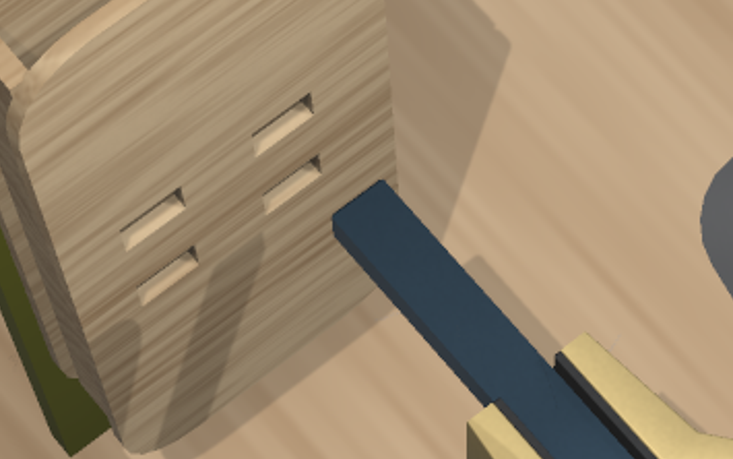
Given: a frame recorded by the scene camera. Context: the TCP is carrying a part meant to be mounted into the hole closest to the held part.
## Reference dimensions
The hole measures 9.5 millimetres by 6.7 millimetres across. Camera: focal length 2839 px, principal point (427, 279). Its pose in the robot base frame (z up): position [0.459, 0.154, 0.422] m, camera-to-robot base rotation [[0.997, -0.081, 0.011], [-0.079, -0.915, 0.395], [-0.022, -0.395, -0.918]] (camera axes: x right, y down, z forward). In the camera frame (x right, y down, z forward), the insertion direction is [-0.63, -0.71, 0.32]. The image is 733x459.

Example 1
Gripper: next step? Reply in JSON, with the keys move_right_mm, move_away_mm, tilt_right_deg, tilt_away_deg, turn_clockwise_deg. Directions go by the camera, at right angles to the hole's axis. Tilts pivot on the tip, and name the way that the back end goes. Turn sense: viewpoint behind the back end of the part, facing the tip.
{"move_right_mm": -0.2, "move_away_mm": -0.3, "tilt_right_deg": 0, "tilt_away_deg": 0, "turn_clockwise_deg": -1}
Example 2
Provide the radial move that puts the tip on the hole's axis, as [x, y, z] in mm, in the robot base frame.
[-0.2, -0.1, 0.2]
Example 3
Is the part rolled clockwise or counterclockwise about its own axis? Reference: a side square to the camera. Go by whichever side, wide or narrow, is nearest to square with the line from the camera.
clockwise
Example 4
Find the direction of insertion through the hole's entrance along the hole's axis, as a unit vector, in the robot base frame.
[-0.57, 0.82, 0.00]
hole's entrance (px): (283, 124)
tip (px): (356, 204)
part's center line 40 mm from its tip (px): (561, 436)
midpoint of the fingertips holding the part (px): (525, 399)
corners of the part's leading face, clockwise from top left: (332, 214), (378, 180), (379, 195), (333, 229)
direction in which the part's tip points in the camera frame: [-0.63, -0.71, 0.32]
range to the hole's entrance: 36.2 cm
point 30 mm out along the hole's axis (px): (431, 292)
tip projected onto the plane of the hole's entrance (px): (284, 124)
